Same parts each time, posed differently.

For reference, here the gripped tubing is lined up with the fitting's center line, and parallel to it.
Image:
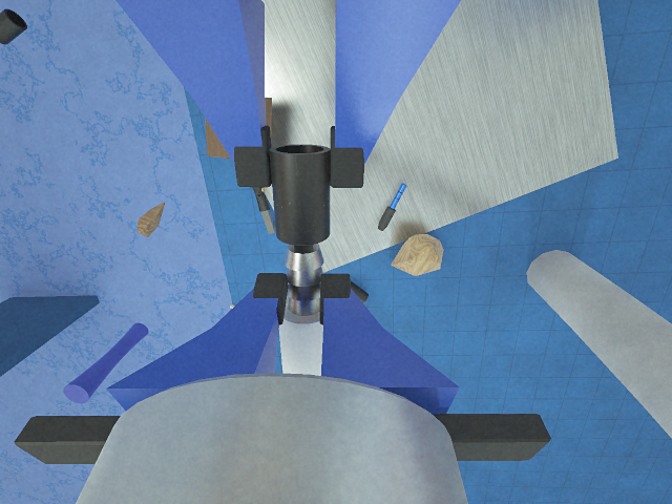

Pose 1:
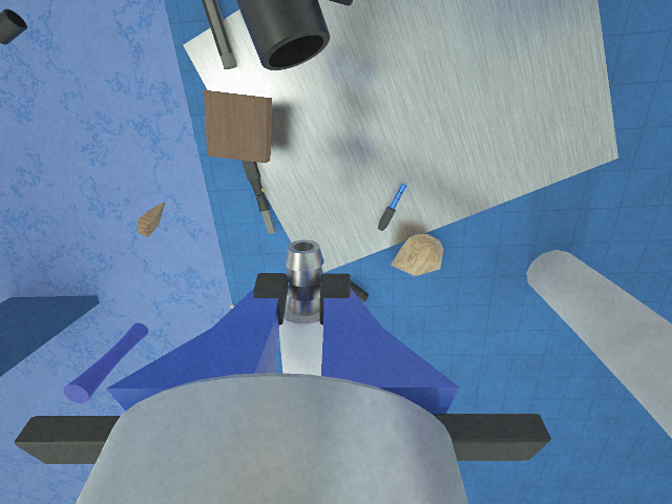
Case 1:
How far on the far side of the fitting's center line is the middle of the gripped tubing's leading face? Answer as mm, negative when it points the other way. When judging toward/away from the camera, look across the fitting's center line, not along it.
-7
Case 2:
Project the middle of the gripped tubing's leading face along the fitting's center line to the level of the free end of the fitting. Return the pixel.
(304, 256)
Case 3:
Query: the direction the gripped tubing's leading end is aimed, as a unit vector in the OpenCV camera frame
[0.36, 0.91, 0.21]

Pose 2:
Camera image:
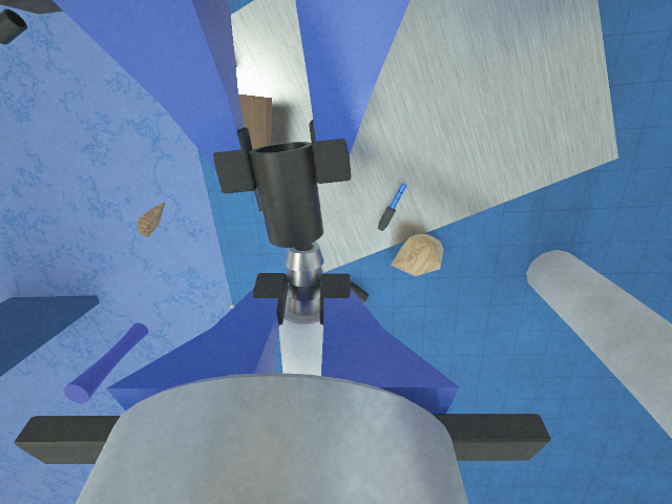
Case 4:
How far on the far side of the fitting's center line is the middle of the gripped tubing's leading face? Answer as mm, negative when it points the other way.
-3
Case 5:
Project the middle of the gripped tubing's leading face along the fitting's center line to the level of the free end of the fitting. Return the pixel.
(297, 251)
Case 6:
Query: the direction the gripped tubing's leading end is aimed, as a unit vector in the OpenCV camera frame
[0.10, 0.89, 0.45]

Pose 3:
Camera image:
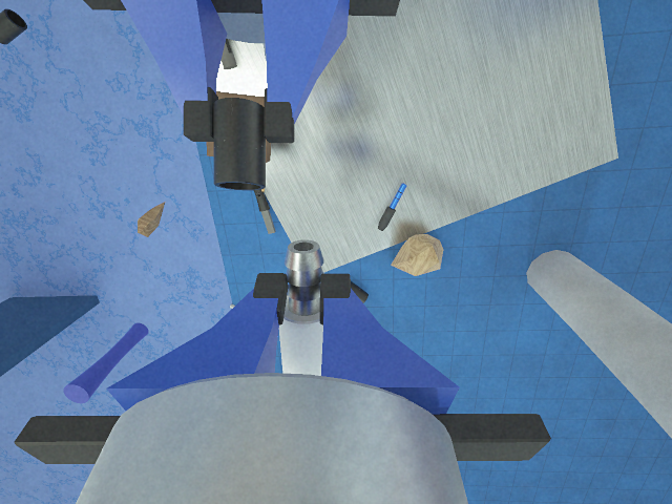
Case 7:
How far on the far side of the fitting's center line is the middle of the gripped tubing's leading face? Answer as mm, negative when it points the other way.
+20
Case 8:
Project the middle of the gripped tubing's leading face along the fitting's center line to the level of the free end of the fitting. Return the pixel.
(245, 228)
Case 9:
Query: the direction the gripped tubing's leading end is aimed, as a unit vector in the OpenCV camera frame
[-0.01, 1.00, 0.02]

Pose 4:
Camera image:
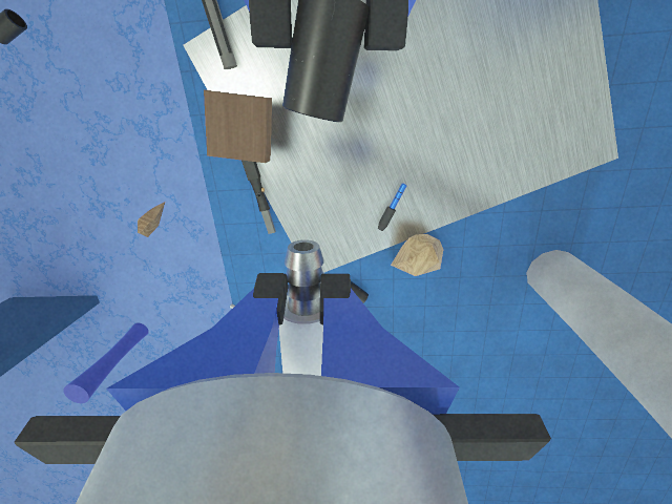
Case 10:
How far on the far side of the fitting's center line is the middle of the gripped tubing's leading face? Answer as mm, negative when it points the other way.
+3
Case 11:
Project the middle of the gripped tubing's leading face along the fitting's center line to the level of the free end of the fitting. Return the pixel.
(315, 242)
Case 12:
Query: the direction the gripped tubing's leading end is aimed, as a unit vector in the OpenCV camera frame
[-0.24, 0.86, 0.44]

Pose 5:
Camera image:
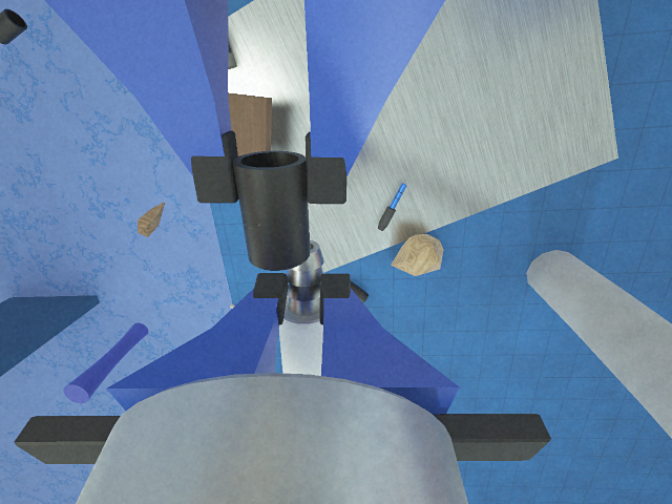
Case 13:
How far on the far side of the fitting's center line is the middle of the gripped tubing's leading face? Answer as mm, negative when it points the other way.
-14
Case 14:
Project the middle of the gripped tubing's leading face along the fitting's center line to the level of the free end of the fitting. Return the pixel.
(280, 268)
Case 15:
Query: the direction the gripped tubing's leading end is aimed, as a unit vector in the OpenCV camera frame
[0.00, 0.86, 0.51]

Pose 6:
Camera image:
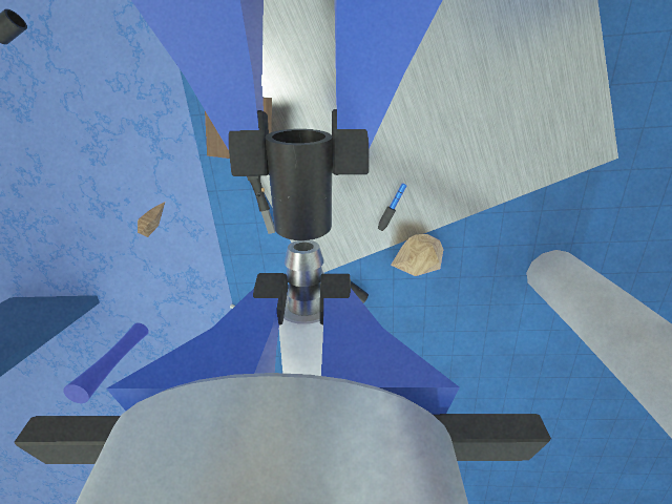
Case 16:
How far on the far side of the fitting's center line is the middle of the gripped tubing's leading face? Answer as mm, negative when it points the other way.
-5
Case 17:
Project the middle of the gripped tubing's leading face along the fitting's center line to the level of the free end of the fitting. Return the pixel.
(304, 252)
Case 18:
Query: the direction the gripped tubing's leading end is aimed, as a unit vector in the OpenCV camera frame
[-0.01, 0.84, 0.55]

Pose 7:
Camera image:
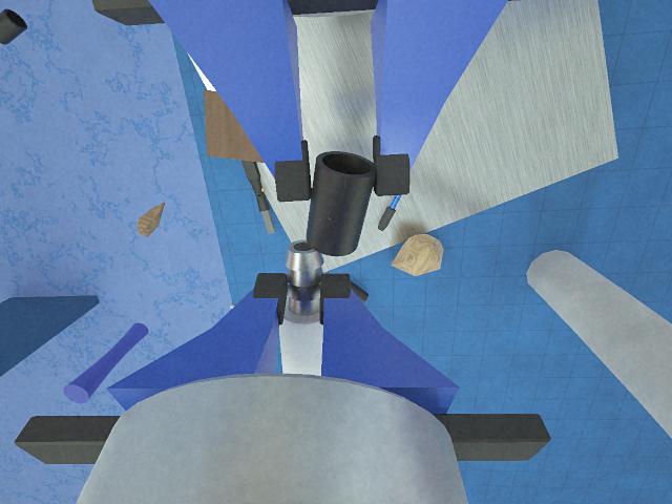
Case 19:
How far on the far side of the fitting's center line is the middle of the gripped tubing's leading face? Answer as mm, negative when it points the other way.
0
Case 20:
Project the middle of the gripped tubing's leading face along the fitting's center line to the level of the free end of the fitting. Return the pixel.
(331, 246)
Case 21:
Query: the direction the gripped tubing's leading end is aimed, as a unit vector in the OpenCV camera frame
[-0.16, 0.78, 0.61]
